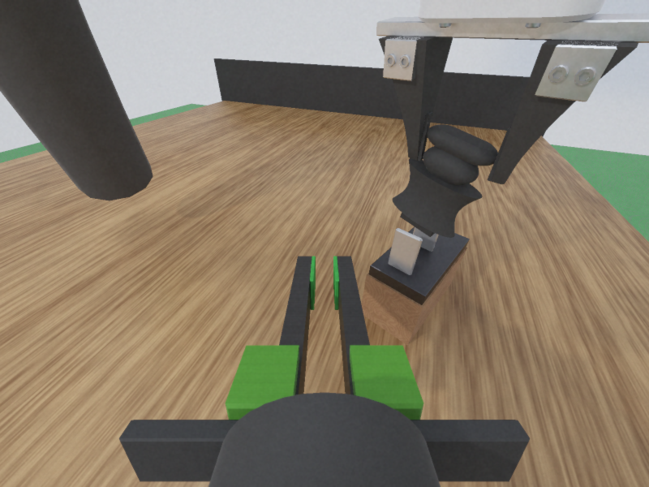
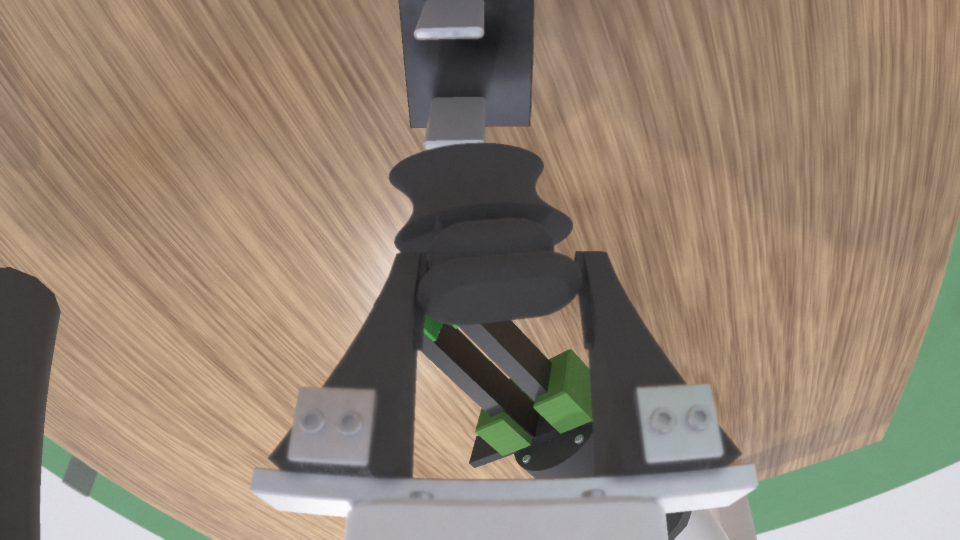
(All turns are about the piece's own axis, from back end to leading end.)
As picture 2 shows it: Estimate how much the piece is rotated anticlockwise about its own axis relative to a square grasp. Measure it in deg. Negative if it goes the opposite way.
-3.3
